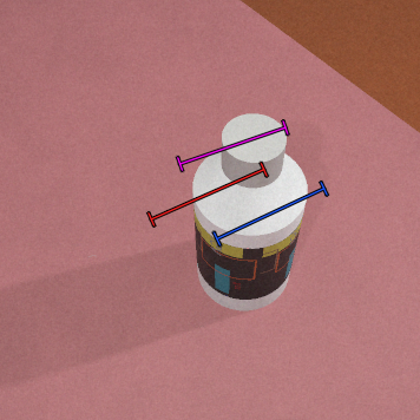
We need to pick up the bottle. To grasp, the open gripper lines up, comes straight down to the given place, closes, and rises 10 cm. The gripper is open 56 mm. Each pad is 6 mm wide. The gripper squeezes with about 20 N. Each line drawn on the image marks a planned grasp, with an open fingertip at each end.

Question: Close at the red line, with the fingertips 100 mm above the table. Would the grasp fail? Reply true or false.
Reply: true
